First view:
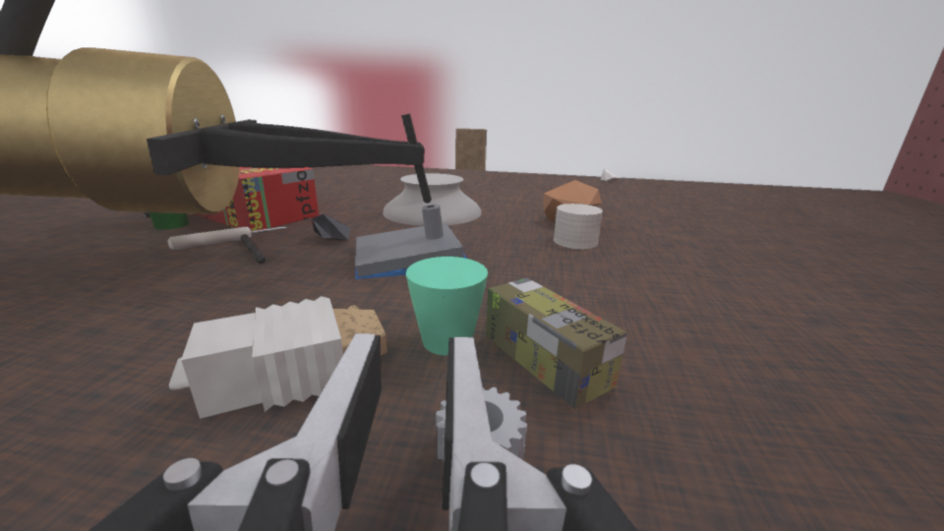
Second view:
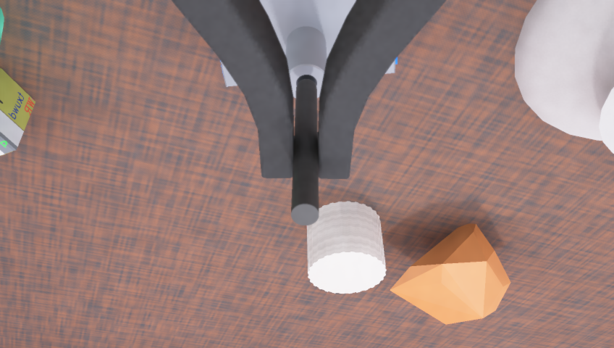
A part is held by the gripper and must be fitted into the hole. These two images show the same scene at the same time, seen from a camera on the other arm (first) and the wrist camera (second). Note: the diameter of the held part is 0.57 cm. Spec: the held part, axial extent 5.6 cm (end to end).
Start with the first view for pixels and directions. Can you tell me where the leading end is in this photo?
(428, 203)
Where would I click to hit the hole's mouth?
(430, 206)
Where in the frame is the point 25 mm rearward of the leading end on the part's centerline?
(418, 165)
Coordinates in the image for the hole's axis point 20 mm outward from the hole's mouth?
(426, 176)
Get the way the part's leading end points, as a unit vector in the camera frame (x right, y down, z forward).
[0.19, 0.88, 0.43]
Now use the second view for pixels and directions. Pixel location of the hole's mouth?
(306, 83)
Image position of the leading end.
(306, 84)
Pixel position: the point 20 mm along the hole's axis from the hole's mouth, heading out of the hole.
(307, 127)
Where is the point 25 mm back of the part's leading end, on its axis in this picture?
(305, 133)
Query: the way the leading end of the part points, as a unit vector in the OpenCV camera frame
[0.01, -0.59, 0.81]
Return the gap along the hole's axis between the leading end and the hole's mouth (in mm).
2.5 mm
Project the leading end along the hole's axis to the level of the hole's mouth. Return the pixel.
(306, 79)
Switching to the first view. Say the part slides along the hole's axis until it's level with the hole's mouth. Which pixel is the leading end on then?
(428, 206)
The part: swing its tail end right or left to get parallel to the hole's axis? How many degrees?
right, 6°
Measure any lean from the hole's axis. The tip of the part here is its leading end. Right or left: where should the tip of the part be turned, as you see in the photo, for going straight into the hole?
left
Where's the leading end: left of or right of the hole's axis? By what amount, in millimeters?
left, 1.3 mm
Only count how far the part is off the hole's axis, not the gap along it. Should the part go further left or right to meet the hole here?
right
